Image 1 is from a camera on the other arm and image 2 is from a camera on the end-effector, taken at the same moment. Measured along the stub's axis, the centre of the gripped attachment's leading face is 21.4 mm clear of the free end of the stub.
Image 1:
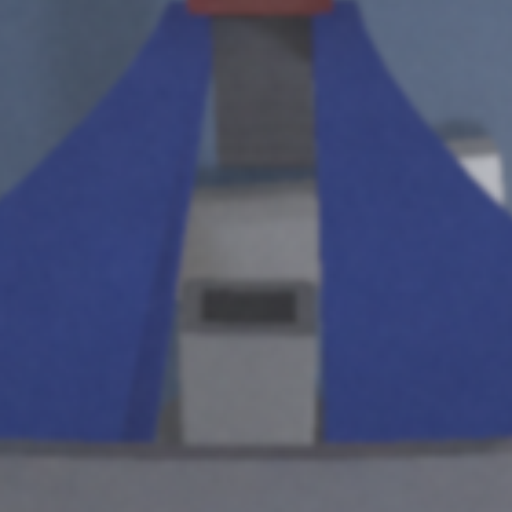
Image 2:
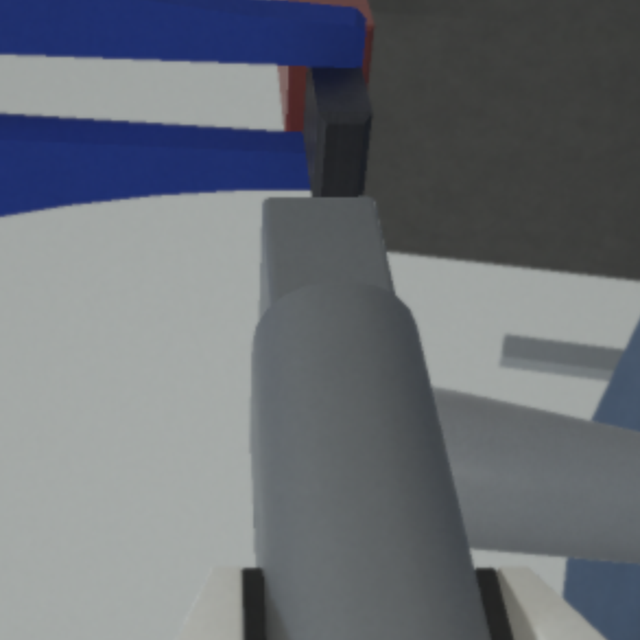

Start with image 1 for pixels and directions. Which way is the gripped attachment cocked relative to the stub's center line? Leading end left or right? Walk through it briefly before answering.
Leading end at (248, 306)
20 mm back along its center line: (248, 410)
If it were straight, that would be at (253, 411)
The difference has a component of 4.5 px left
At about 6.76 px/mm, that's 4.5 / 6.76 = 0.7 mm
Its rear end leans asin(0.7 / 20) = 2° that way, so its leading end points right
Answer: right
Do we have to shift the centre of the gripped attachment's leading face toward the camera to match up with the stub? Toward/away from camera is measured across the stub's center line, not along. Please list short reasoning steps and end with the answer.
Image 1: leading end at (248, 306), stub at (266, 158)
Image 2: leading end at (313, 265), stub at (342, 162)
Let g be the gap along the axis, d the offset away from image 1's camera, and s the offset to the right in image 1
s ≈ -3.2 mm
In image 1 it looks 20.9 mm out along the axis: 0.85 g - 0.52 d - 0.01 s = 20.9
In image 2 it looks -5.7 mm across the axis (right is positive): 0.95 d + 0.3 s = -5.7
Solving: g = 21.5 mm, d = -5.0 mm
Answer: no
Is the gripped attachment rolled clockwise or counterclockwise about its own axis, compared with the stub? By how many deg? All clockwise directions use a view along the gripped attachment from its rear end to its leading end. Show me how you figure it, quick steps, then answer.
Across its leading end, its midline runs from (181, 304) to (316, 307)
Matched to the stub, that would run from (181, 304) to (316, 307)
So it's rolled about 0°
Answer: 0 degrees
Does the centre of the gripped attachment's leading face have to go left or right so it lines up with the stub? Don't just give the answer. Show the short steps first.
Leading end at (248, 306), stub at (266, 158)
Gap along the axis ≈ 21.4 mm
Pushed straight on, it lands at (243, 178)
Its miss has a component of 23.7 px left
Scale that way ≈ 7.48 px/mm
Offset = 23.7 / 7.48 = 3.2 mm
Answer: right
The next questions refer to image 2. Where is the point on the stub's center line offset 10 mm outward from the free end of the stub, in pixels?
(348, 198)
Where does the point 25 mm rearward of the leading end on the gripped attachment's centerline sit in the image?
(331, 398)
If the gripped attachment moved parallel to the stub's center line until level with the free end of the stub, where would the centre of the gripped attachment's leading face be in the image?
(303, 182)
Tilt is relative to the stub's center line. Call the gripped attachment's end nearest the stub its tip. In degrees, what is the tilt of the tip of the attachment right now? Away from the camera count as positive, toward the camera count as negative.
-2°
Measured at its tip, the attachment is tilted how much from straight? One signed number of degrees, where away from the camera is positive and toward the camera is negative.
-2°
